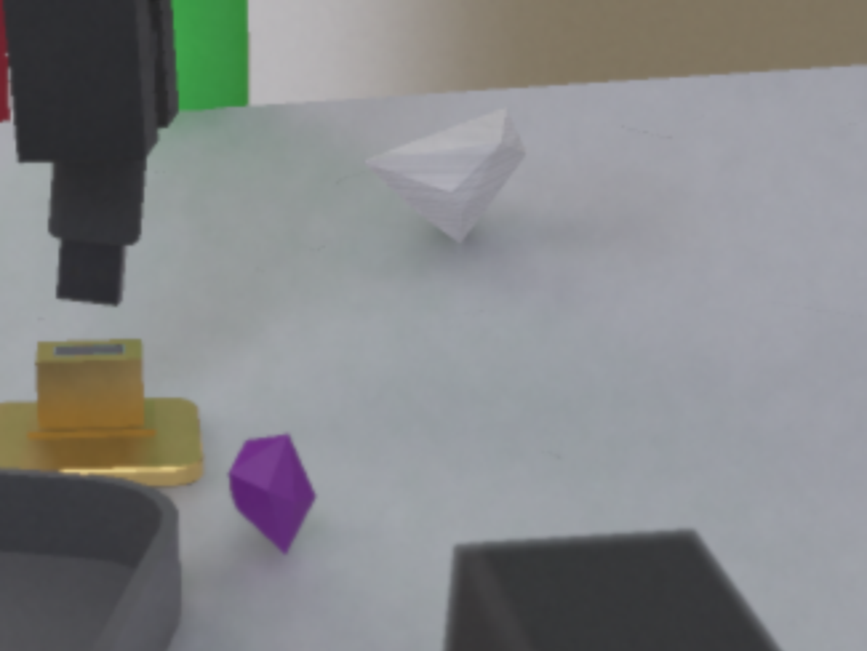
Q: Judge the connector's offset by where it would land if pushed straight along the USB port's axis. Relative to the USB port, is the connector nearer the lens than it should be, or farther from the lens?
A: Farther
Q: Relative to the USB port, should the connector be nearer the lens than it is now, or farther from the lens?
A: Nearer
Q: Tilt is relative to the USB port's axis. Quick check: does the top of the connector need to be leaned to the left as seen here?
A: Yes.
